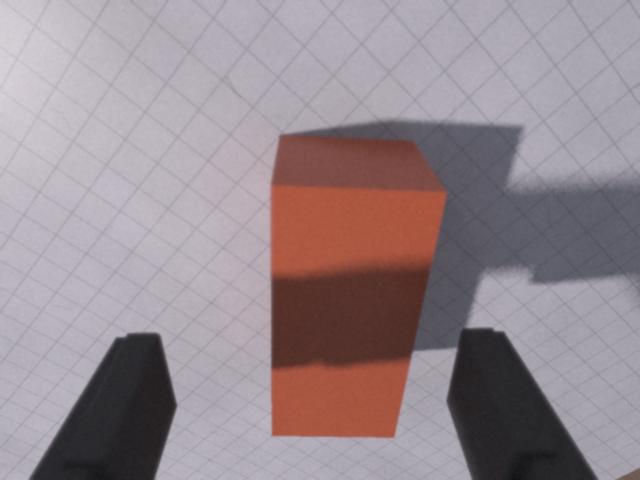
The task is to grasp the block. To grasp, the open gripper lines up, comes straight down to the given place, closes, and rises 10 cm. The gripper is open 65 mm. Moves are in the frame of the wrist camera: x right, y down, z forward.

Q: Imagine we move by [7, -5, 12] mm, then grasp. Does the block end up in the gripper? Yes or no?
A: Yes
